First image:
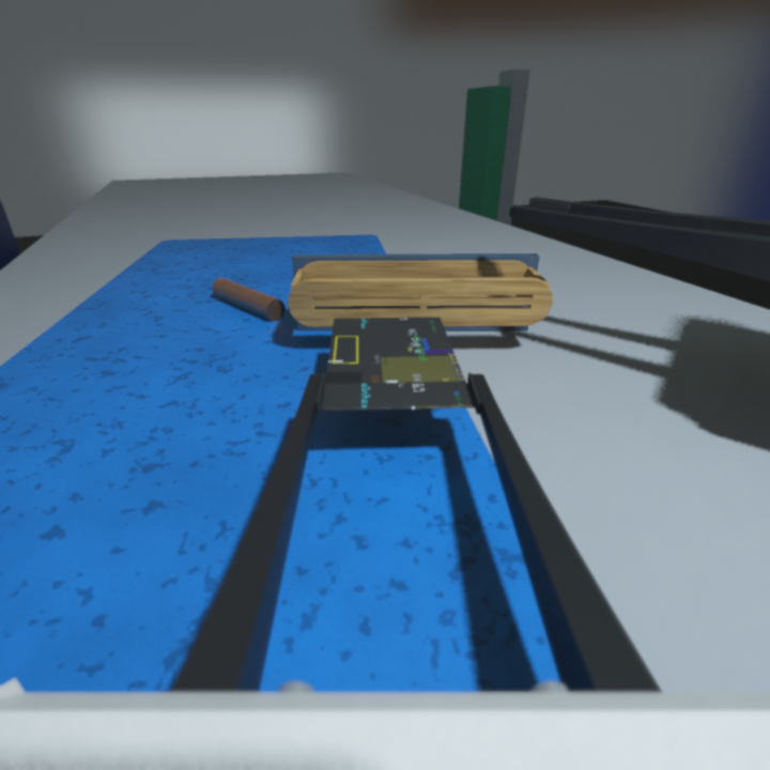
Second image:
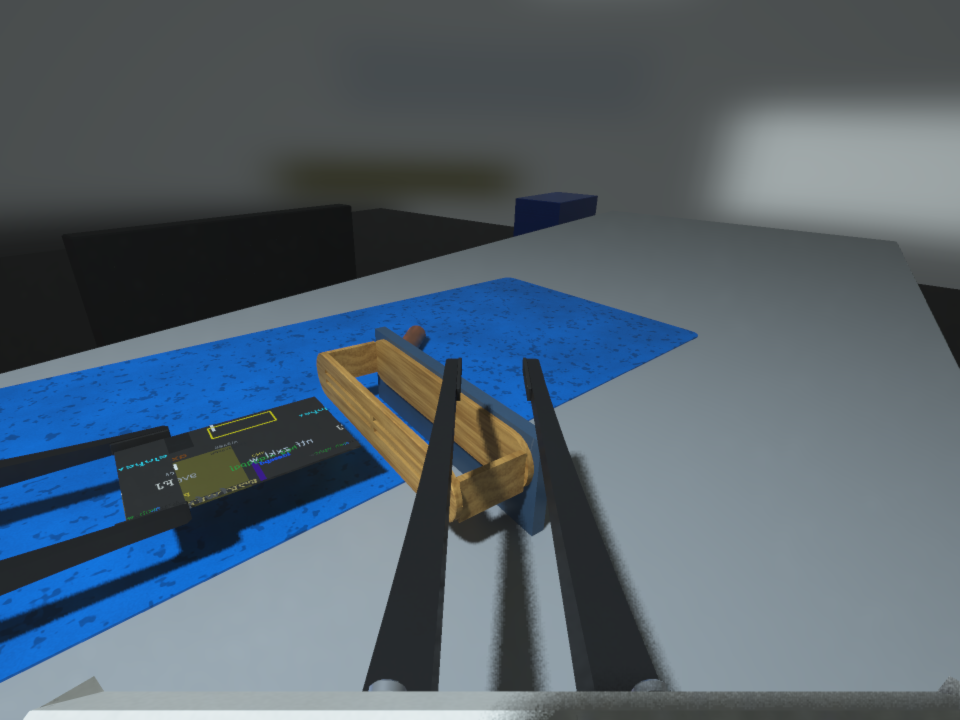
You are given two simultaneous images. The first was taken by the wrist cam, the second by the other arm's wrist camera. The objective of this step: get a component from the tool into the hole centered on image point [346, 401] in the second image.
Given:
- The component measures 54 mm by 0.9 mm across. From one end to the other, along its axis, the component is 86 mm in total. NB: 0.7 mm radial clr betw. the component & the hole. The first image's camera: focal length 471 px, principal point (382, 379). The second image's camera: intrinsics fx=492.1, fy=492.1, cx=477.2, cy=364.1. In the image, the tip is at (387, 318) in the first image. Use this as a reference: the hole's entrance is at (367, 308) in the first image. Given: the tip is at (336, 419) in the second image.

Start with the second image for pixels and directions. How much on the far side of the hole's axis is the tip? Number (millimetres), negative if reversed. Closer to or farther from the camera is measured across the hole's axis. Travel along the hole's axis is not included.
-7.5
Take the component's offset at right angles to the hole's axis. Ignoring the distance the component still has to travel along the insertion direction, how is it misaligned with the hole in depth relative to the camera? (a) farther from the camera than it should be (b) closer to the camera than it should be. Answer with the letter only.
b
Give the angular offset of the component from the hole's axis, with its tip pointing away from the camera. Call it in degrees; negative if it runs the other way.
1
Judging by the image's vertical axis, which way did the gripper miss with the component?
Down
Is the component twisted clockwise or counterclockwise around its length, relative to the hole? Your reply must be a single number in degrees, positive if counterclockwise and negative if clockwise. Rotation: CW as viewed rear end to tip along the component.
0
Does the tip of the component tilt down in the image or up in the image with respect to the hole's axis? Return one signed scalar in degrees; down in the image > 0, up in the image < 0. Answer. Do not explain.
-1
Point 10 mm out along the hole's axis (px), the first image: (367, 315)
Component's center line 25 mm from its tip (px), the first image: (389, 338)
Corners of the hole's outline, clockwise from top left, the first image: (314, 306), (420, 305), (419, 309), (314, 310)
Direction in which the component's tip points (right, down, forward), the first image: [-0.04, -0.48, 0.88]
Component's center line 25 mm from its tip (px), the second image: (283, 436)
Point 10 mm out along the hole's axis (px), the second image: (327, 407)
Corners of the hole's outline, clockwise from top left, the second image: (325, 378), (370, 424), (370, 428), (326, 382)
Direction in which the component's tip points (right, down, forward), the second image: [0.79, -0.24, 0.56]
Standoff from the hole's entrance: 9.5 mm
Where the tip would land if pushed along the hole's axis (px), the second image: (355, 413)
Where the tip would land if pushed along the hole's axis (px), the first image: (386, 311)
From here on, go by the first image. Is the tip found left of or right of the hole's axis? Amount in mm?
10.0 mm right
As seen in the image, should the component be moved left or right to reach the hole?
Left
